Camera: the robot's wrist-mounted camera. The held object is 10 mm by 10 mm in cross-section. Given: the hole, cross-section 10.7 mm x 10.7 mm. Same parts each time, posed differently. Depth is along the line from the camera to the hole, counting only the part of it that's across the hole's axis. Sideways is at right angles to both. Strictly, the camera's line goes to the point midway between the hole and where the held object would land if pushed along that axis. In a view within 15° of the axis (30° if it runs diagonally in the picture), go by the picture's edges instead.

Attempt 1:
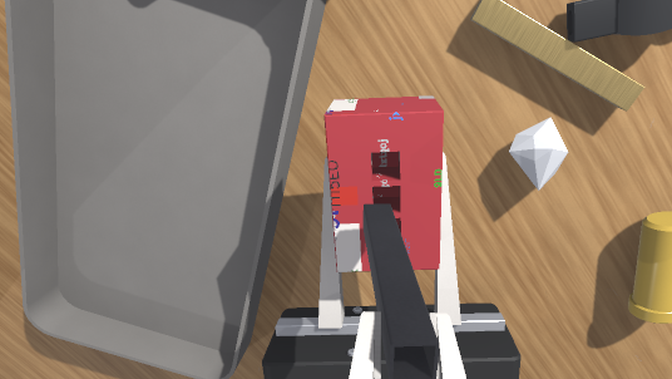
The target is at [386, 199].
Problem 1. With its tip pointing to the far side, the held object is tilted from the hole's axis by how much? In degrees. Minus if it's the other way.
0

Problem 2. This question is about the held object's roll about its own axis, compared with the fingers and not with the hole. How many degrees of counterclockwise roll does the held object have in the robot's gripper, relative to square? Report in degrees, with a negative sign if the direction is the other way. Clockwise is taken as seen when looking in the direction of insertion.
0

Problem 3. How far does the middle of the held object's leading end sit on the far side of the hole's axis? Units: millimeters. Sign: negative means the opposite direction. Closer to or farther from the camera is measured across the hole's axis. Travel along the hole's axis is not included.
2.7

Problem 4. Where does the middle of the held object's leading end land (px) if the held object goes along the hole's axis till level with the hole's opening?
[377, 206]

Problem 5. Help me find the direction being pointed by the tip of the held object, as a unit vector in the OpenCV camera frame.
[-0.08, -0.46, 0.88]

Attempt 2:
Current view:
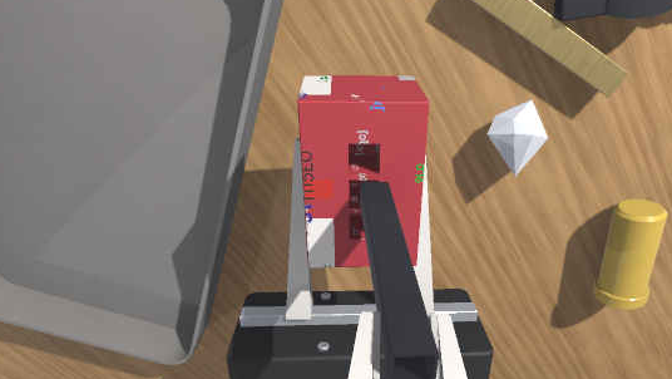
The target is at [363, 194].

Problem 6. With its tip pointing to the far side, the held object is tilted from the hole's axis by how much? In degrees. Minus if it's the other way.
-1

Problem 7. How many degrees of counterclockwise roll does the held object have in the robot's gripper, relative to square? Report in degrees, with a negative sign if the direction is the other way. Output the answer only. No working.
0

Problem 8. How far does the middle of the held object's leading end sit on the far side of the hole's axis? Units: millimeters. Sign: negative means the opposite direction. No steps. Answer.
0.6

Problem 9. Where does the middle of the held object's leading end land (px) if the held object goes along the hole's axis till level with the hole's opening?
[374, 194]

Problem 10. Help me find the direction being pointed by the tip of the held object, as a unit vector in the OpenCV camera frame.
[-0.09, -0.56, 0.82]

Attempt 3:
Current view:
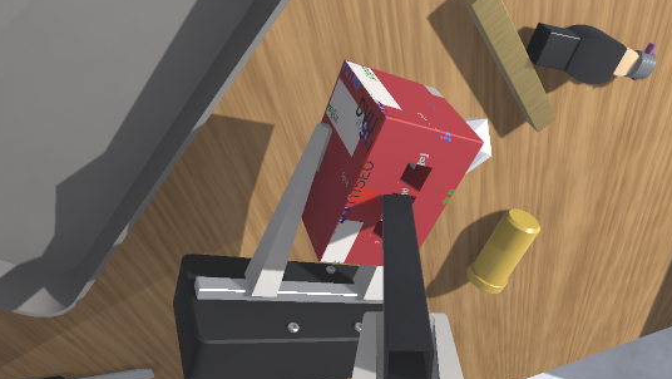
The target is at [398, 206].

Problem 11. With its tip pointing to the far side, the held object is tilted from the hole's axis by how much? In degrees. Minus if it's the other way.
26

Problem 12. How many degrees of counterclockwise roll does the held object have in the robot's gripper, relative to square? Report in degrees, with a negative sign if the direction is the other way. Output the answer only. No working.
0

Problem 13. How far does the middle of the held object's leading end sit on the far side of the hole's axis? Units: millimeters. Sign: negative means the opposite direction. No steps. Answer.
-4.1

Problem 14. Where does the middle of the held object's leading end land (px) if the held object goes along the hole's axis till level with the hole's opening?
[392, 200]

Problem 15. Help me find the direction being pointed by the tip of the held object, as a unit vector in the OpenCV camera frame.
[0.01, -0.50, 0.86]

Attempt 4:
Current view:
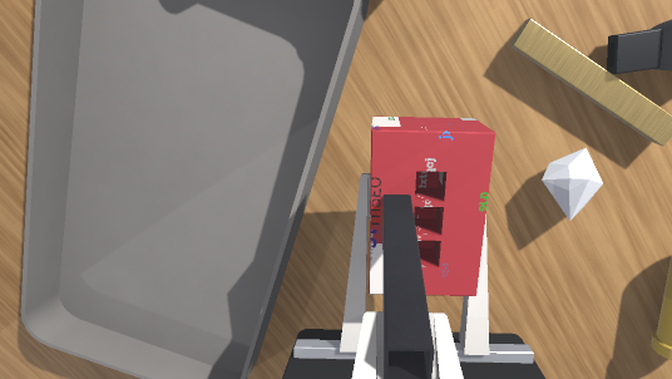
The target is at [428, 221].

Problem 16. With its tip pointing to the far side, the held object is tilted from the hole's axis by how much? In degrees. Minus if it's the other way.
-5

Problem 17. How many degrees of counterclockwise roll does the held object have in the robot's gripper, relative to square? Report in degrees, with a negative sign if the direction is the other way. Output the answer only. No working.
0

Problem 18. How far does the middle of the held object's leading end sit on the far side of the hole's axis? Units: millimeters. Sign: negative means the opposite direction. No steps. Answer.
-7.6

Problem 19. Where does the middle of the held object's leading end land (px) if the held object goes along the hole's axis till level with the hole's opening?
[396, 207]

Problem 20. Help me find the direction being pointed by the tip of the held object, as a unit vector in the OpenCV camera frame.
[0.01, -0.50, 0.86]

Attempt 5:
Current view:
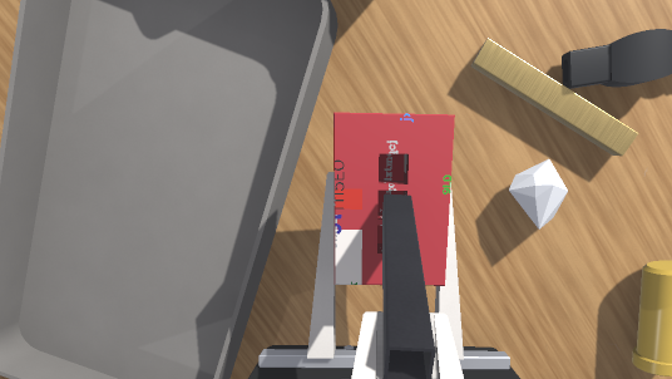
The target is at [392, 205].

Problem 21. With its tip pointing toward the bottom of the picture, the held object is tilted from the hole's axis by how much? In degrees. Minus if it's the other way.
-15

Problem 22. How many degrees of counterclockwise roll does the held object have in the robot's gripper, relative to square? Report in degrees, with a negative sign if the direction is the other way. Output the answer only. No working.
-2

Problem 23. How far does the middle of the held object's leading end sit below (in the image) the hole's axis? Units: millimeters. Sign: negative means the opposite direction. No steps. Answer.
0.7

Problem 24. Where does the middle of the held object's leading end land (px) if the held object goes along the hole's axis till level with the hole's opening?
[396, 207]

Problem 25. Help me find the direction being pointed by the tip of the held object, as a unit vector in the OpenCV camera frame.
[0.01, -0.50, 0.86]

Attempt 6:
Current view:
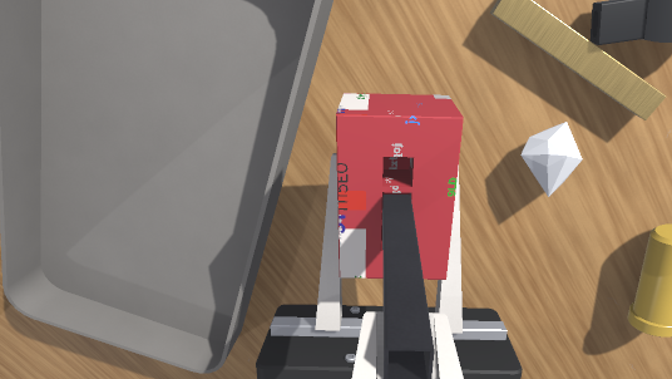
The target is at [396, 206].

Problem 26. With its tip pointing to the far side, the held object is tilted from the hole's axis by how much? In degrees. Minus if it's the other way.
0

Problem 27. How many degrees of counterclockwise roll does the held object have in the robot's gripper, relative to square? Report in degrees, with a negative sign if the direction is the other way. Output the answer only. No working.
0

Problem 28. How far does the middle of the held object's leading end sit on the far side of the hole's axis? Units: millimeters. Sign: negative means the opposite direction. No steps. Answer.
0.0

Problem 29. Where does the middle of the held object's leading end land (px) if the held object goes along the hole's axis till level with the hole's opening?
[396, 206]

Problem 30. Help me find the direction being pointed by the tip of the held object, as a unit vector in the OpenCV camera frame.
[0.01, -0.50, 0.86]

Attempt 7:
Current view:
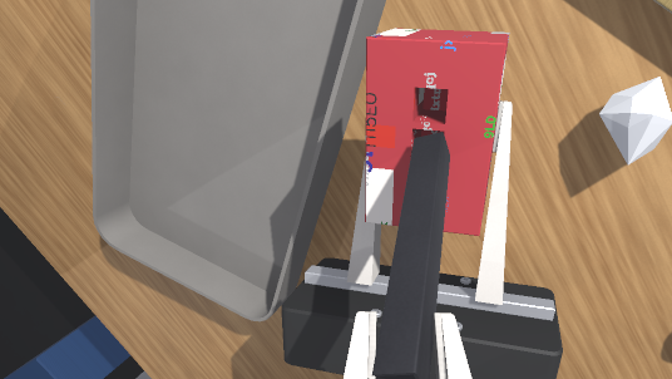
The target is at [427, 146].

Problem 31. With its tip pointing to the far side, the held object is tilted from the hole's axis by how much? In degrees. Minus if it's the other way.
-15

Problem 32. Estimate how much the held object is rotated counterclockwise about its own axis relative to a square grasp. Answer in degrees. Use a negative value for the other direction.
21

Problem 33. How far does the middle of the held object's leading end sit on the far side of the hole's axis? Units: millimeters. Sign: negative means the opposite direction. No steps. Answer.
-0.9

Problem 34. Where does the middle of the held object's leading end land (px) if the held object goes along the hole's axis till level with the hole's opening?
[433, 146]

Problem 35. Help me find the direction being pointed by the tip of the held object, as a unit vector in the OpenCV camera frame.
[0.15, -0.76, 0.64]

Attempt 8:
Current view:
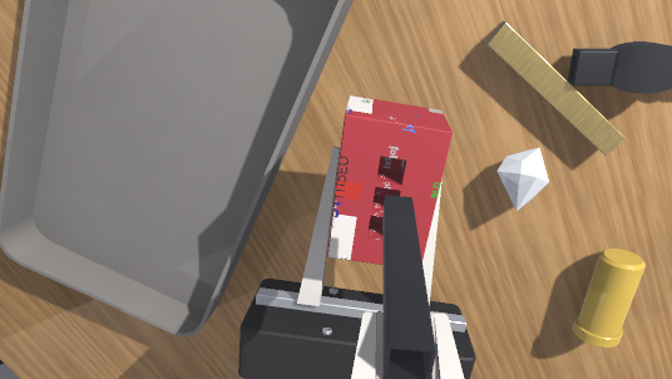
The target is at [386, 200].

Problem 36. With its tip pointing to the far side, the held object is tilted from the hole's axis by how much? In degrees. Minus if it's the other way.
0

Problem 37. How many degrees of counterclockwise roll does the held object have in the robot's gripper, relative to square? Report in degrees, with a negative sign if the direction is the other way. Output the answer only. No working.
-4

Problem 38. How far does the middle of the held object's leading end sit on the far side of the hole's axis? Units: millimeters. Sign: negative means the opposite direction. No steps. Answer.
-6.9

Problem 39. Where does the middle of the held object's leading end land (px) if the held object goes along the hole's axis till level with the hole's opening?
[395, 184]

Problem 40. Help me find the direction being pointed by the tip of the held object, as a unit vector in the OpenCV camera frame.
[0.01, -0.50, 0.87]
